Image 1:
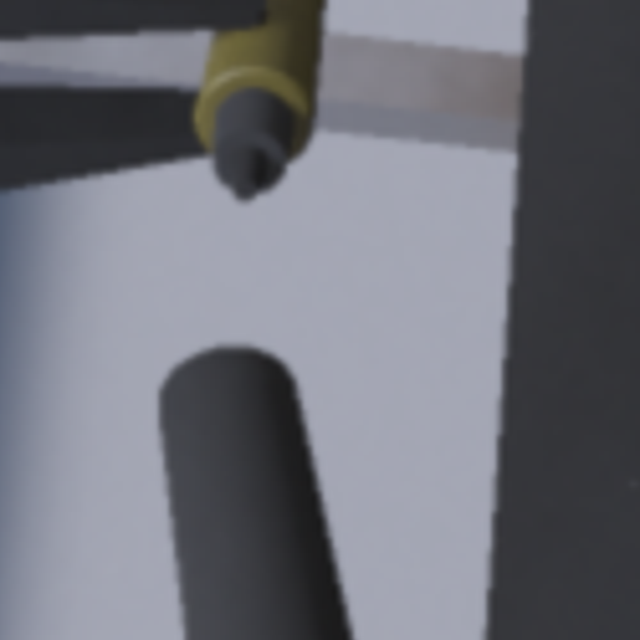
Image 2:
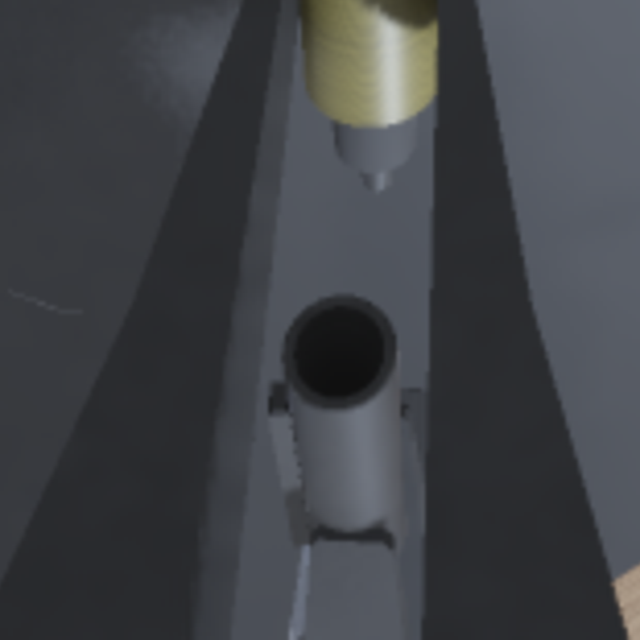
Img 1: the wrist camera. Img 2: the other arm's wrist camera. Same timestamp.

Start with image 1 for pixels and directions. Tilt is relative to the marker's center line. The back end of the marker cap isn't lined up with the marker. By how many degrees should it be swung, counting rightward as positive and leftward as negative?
-11°
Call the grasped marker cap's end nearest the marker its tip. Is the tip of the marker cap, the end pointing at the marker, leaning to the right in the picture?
No
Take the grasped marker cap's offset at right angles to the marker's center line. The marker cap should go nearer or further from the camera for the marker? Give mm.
Nearer, 4.8 mm.
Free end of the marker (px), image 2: (376, 180)
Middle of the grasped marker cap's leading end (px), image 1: (228, 399)
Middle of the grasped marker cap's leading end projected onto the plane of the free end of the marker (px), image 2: (329, 174)
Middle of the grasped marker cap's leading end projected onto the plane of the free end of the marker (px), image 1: (251, 231)
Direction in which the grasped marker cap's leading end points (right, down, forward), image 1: [-0.17, -0.59, 0.79]
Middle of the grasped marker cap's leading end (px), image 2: (339, 351)
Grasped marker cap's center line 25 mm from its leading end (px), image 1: (260, 591)
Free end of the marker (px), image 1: (244, 191)
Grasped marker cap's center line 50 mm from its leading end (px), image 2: (357, 517)
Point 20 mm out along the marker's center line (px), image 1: (227, 302)
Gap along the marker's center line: 28.6 mm
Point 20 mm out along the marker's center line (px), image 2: (380, 307)
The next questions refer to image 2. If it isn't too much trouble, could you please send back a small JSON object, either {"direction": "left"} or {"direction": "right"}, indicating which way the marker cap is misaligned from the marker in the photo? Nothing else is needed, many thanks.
{"direction": "left"}
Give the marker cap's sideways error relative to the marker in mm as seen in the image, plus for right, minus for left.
-4.8 mm
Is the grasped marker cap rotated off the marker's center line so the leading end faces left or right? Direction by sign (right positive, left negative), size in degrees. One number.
-1
